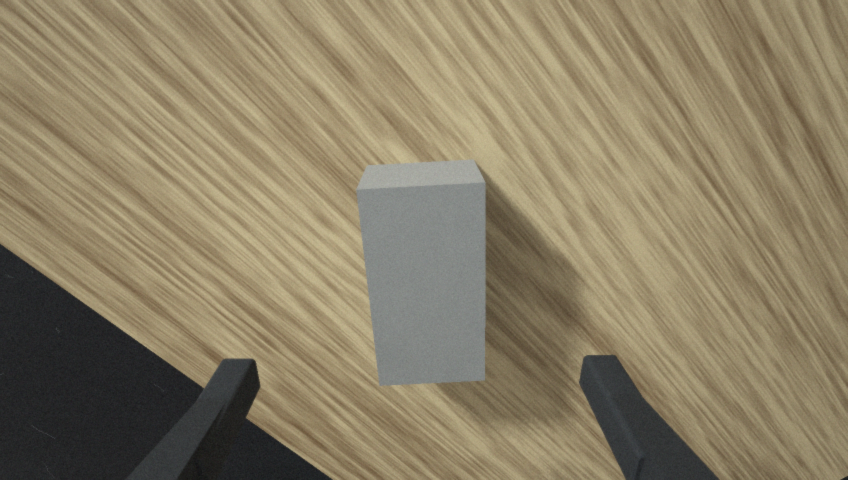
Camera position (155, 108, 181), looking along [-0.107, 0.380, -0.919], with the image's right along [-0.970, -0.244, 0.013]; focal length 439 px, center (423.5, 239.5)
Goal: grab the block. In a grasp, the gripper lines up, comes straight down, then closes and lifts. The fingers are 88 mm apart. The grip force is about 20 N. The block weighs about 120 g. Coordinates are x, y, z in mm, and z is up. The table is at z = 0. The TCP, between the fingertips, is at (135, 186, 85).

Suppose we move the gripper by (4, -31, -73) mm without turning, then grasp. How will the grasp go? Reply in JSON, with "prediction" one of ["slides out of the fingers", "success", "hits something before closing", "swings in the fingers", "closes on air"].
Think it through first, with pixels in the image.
Open fingertips: (317, 186) and (537, 185)
Their height above the table: 12 mm
Way in: clear.
The fingers overlap it by 23 mm from their tips.
Width at the pads: 44 mm
Once gripped, the pads press on it head-on.
Weight: about 120 g
Center of mass: (426, 273), 36 mm horizontally from the middle of where it's gripped
The pads can hold that.
Answer: {"prediction": "success"}

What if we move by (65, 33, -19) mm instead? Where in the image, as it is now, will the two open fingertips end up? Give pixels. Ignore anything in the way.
(65, 375) and (336, 373)

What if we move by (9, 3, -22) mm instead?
(251, 327) and (526, 325)

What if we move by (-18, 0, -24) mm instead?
(337, 334) and (605, 331)

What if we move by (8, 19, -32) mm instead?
(261, 350) and (509, 348)
